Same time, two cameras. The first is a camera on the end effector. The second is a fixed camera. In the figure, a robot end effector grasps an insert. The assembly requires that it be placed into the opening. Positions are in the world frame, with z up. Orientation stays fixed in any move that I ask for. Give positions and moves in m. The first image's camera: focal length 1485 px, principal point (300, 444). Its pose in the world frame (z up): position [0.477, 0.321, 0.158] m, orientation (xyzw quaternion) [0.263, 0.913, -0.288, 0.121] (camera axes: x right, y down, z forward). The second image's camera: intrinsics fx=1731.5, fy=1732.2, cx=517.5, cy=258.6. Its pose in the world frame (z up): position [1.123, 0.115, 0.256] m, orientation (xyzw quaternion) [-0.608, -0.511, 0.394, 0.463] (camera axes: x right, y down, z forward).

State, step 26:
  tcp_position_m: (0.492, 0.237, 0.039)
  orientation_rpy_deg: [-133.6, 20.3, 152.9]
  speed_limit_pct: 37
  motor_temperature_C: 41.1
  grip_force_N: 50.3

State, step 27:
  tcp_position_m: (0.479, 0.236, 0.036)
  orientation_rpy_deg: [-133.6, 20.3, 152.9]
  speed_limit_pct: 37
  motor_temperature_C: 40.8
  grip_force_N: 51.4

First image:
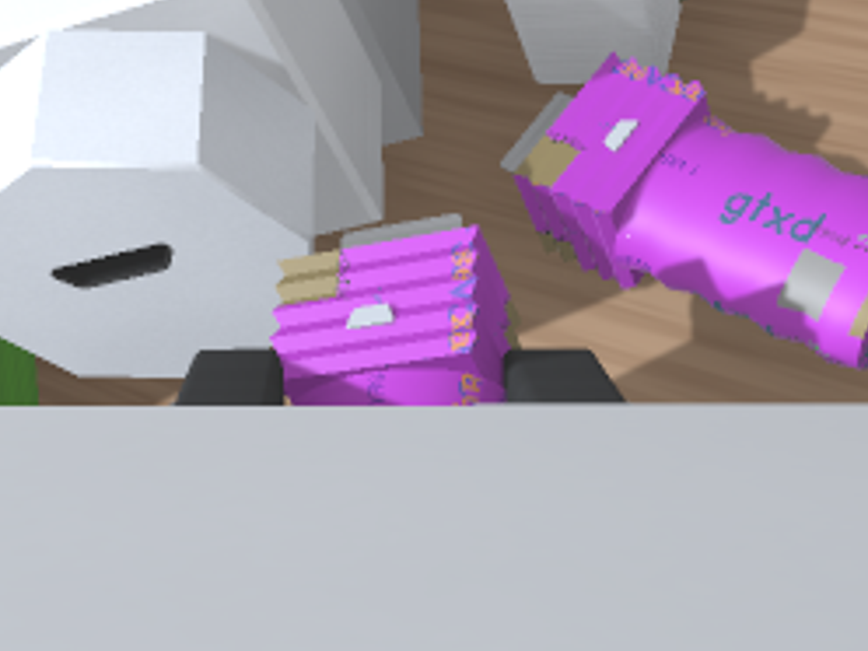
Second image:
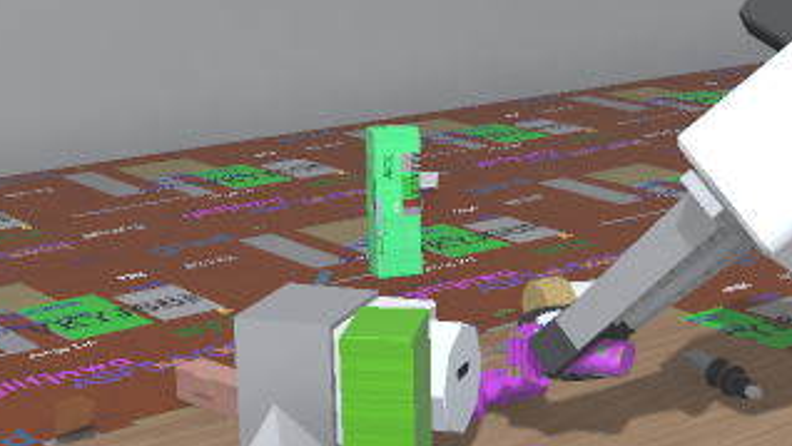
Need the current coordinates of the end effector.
(0.479, 0.236, 0.036)

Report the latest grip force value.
51.4 N

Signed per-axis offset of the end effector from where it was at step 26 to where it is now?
(-0.013, -0.001, -0.003)

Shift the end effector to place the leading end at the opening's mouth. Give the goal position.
(0.508, 0.217, 0.037)
